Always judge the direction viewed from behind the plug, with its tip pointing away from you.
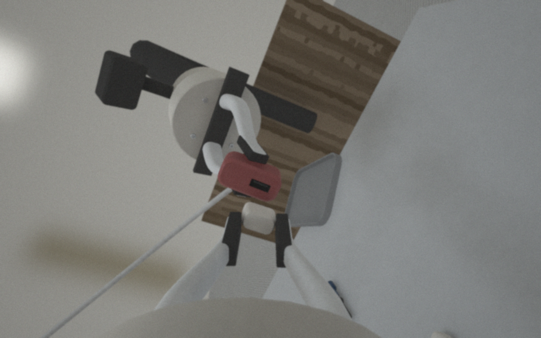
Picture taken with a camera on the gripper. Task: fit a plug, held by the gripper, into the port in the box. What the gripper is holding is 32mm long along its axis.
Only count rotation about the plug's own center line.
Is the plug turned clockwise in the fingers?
yes
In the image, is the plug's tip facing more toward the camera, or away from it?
away
